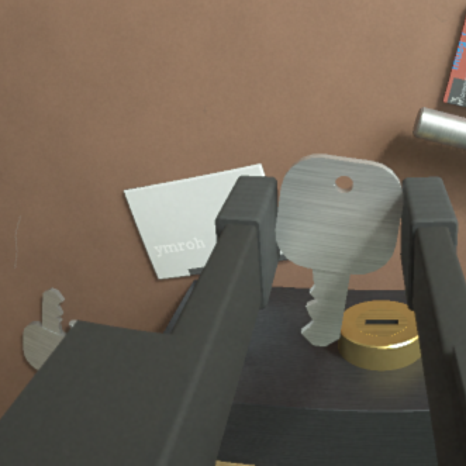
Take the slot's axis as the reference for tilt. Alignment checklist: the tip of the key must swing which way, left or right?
right
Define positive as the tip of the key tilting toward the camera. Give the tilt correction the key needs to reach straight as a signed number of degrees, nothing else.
-4
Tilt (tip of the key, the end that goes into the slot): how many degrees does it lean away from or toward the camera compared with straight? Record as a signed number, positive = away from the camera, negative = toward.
-4°
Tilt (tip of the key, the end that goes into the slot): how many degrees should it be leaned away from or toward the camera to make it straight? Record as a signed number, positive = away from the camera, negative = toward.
4°
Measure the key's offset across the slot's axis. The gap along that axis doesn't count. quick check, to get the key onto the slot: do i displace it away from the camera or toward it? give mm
away from the camera, 29 mm
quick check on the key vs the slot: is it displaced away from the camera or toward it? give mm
toward the camera, 29 mm
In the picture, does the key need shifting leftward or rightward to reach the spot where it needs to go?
It needs shifting rightward.
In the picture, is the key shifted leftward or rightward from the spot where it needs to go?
It's shifted leftward.
